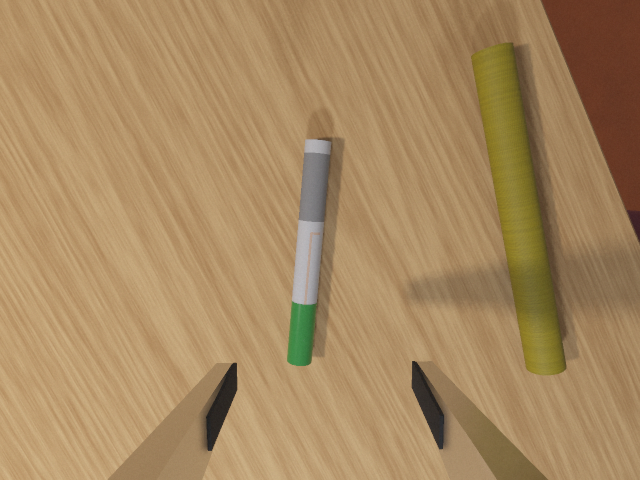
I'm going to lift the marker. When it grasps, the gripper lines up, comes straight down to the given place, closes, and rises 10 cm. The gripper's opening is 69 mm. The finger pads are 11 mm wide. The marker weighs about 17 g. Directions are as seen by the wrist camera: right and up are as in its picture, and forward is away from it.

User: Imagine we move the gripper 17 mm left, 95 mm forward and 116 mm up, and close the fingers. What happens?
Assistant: It's held firmly, and lifts cleanly.

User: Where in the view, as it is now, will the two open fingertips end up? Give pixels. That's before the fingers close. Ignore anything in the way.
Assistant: (239, 139) and (350, 138)

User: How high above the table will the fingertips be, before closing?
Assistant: 3 mm
